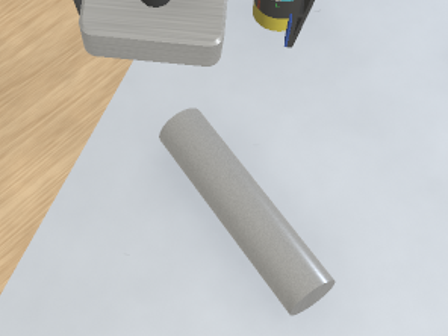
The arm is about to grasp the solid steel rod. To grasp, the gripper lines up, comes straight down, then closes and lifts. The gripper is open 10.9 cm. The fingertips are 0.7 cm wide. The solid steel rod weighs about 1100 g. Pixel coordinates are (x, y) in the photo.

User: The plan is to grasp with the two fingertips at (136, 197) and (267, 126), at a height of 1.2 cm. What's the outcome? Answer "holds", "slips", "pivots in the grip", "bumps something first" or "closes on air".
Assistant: pivots in the grip
